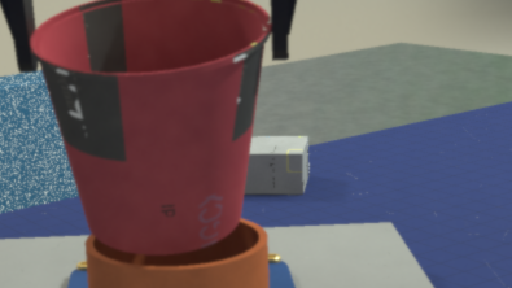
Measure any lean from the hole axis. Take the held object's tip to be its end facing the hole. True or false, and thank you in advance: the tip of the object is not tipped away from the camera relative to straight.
False

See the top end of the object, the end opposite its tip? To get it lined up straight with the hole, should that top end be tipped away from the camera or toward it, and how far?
Away from the camera, 12 degrees.

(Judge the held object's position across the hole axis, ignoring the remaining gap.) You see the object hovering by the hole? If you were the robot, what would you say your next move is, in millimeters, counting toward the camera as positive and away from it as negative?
+6.0 mm

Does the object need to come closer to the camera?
Yes.

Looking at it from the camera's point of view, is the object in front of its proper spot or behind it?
behind

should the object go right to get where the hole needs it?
yes

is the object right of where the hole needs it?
no

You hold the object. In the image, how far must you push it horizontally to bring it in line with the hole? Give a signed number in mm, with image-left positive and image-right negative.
-3.4 mm
